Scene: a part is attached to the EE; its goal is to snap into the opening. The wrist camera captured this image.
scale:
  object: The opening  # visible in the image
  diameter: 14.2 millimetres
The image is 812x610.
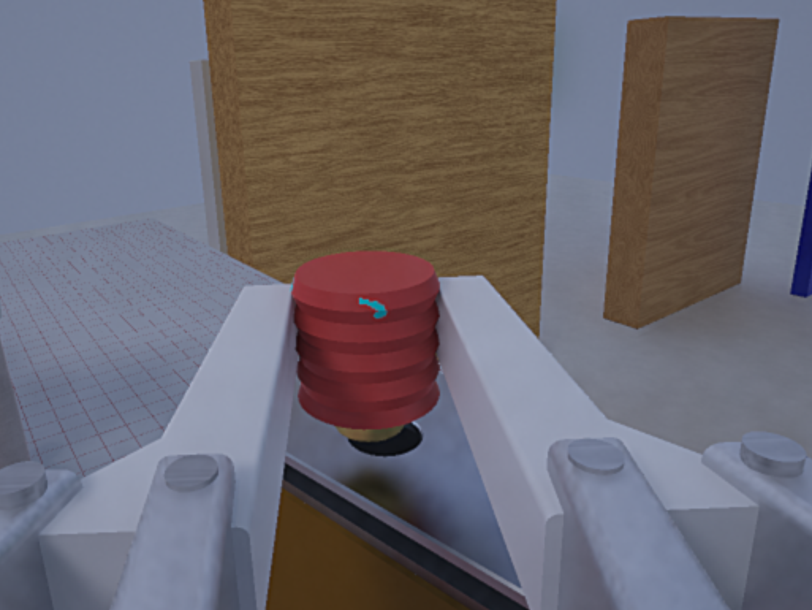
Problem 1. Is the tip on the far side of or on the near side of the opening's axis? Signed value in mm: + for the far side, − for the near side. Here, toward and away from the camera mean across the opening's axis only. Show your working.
Tip at (369, 421), opening at (384, 434)
Gap along the axis ≈ 6.6 mm
Pushed straight in, it lands at (370, 453)
Its miss has a component of 19.3 px to the near side
Scale that way ≈ 3.04 px/mm
Offset = 19.3 / 3.04 = 6.3 mm
Answer: -6.3
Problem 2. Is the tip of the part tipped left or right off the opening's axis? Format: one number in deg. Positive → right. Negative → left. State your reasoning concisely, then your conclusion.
Tip at (369, 421)
20 mm back along its center line: (366, 319)
If it were straight, that would be at (366, 319)
The difference has a component of 0.0 px right
At about 5.81 px/mm, that's 0.0 / 5.81 = 0.0 mm
Its upper end leans asin(0.0 / 20) = 0° that way
Answer: 0
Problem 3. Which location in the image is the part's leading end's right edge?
(404, 421)
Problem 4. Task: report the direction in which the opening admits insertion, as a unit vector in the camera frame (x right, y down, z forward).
[0.04, 0.96, 0.28]
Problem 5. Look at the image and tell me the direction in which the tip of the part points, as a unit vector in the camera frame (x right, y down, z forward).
[0.04, 0.96, 0.28]
